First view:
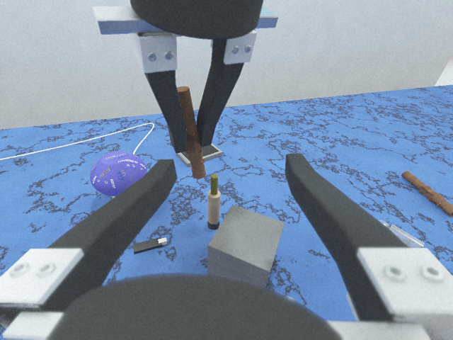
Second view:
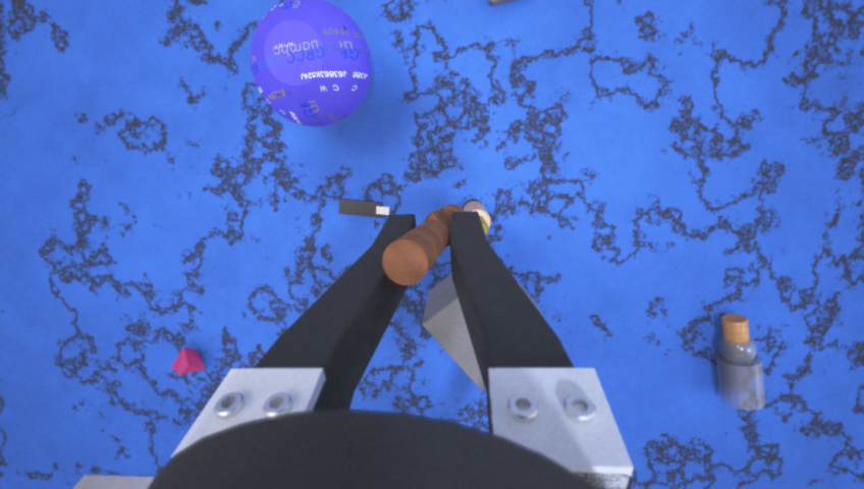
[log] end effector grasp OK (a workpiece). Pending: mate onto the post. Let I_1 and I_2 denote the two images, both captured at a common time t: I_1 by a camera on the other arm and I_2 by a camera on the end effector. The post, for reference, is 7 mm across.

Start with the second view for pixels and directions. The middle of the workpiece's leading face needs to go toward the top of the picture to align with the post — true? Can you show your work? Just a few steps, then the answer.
Leading end at x=452, y=218, post at x=481, y=229
Gap along the axis ≈ 0.9 mm
Pushed straight on, it lands at x=452, y=217
Its miss has a component of 11.9 px toward the top of the picture
Scale that way ≈ 2.25 px/mm
Offset = 11.9 / 2.25 = 5.3 mm
Answer: no
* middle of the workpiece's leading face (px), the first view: x=199, y=174
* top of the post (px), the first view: x=214, y=175
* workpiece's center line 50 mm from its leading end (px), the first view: x=189, y=126
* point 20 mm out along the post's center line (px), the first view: x=214, y=157
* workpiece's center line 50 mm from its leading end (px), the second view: x=429, y=239
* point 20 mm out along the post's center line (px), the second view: x=484, y=239
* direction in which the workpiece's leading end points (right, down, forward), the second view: [0.20, -0.18, 0.96]
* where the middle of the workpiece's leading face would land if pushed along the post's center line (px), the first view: x=199, y=175
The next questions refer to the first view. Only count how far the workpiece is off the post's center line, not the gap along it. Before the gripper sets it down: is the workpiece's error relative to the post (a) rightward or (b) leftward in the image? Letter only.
b
